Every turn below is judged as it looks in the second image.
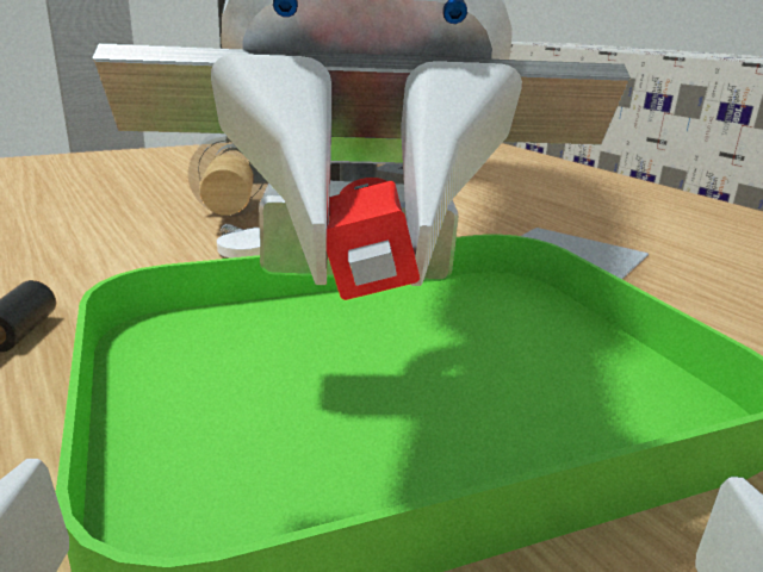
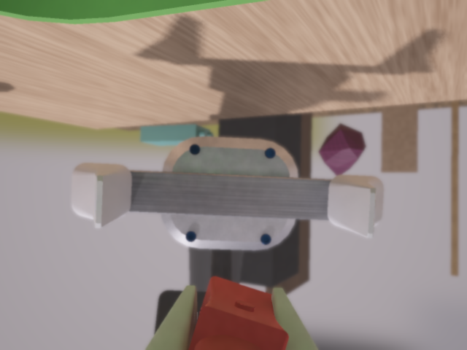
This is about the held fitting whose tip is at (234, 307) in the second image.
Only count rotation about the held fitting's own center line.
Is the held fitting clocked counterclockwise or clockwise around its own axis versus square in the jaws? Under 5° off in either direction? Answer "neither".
clockwise
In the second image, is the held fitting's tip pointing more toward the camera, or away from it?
away
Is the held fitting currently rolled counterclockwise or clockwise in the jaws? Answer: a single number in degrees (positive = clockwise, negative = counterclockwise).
16
